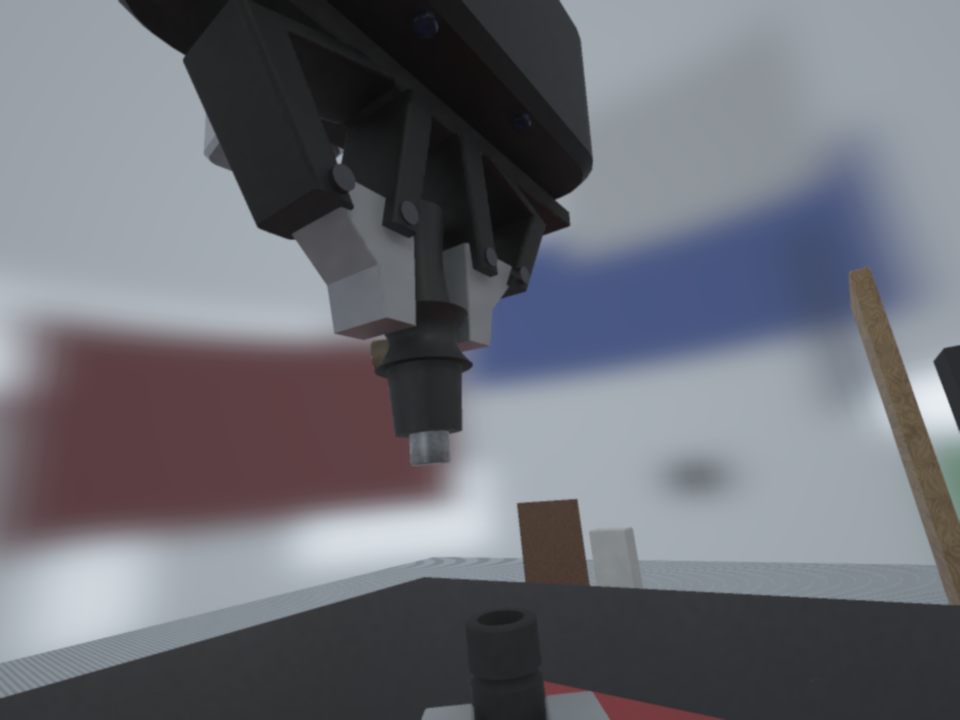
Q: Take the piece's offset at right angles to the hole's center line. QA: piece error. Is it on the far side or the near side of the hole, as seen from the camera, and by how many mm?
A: Far side, 7.2 mm

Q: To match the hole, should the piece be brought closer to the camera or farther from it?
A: Closer

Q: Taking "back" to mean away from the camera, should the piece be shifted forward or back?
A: forward

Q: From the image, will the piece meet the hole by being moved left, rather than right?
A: No

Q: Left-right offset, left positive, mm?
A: 10.5 mm

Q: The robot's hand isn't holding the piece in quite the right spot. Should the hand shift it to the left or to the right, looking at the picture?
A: It should shift it to the right.
